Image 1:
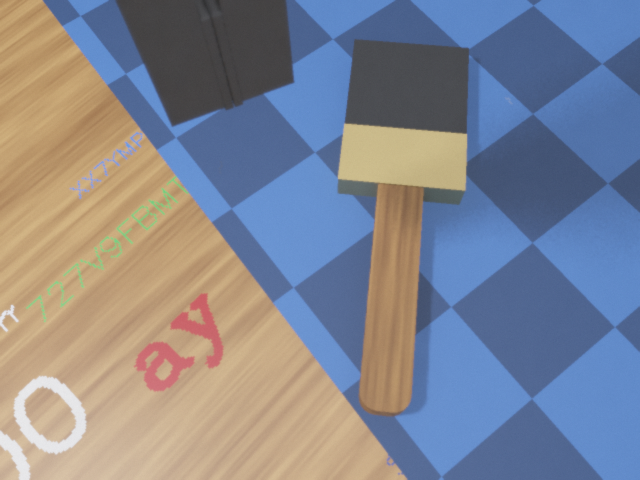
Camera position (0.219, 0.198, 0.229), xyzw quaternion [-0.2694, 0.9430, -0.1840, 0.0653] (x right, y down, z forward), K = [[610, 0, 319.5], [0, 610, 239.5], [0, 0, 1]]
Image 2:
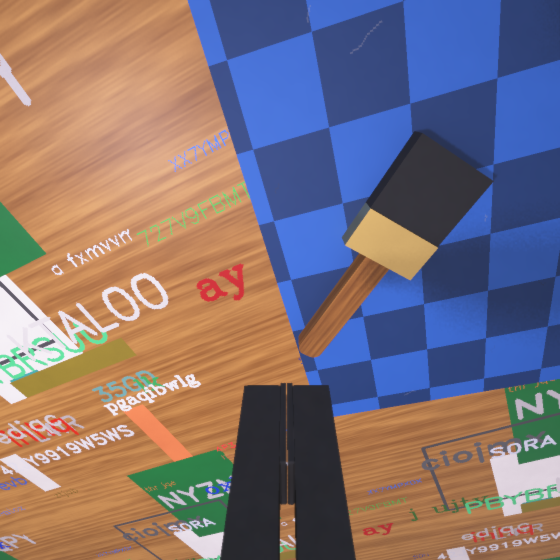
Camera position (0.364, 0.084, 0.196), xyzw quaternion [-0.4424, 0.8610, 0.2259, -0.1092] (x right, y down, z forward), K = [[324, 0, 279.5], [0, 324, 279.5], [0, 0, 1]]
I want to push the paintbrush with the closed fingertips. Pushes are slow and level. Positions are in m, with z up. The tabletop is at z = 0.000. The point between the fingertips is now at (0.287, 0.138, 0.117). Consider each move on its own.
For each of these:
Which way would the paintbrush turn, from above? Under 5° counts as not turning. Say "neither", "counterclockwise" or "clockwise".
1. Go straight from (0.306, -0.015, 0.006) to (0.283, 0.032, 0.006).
neither
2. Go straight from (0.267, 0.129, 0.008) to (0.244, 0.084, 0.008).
counterclockwise
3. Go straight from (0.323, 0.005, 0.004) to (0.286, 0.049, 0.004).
neither
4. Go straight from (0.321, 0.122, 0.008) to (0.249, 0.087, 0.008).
counterclockwise
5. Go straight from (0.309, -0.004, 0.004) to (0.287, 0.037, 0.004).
neither
